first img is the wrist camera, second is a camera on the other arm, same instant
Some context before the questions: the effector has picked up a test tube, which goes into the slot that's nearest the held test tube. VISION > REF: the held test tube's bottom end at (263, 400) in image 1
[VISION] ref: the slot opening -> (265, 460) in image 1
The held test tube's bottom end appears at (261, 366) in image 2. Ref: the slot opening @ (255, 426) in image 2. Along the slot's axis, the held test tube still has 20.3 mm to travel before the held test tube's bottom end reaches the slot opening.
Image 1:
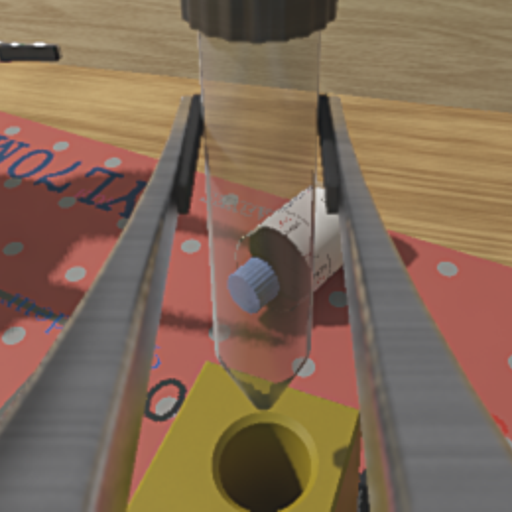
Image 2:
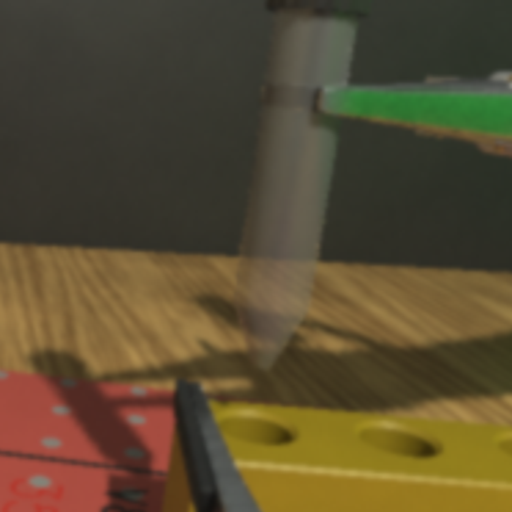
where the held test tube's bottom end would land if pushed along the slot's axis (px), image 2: (251, 426)
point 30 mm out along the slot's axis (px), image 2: (270, 335)
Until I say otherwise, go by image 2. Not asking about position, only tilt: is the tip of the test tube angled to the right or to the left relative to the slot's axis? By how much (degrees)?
0.4° right
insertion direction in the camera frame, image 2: [-0.09, 0.95, 0.29]
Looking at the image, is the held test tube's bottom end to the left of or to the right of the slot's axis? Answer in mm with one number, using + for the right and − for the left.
-1.4
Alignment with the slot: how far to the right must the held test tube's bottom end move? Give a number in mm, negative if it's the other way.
1.4
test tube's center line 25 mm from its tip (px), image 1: (262, 325)
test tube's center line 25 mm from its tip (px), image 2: (273, 287)
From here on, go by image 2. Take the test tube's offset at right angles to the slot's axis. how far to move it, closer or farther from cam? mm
farther, 0.9 mm
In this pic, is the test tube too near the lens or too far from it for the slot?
Too near
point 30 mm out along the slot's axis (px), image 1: (262, 378)
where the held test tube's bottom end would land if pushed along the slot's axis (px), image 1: (265, 454)
